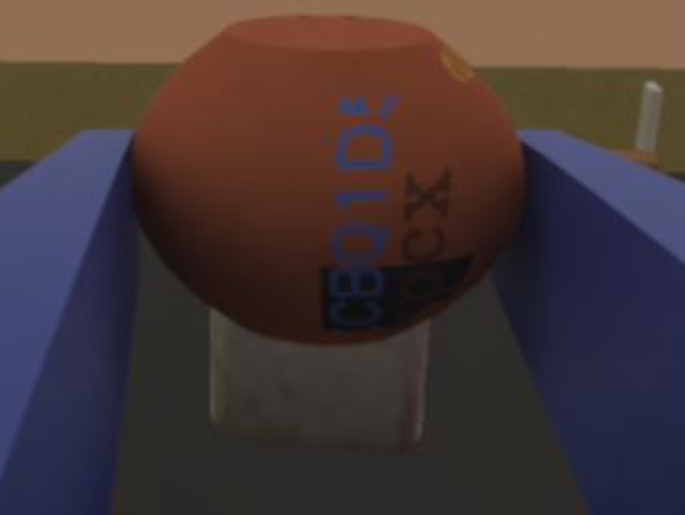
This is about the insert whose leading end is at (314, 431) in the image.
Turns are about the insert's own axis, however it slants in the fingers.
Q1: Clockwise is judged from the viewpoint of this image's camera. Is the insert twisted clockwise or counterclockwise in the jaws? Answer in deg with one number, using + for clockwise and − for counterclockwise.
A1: 10

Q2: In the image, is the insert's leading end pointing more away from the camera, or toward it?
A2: away

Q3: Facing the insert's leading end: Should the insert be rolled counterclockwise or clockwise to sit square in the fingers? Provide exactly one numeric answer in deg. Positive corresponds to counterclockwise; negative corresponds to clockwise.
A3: -10

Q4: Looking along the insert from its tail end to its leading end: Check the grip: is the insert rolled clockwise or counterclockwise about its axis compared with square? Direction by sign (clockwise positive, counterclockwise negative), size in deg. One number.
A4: 10
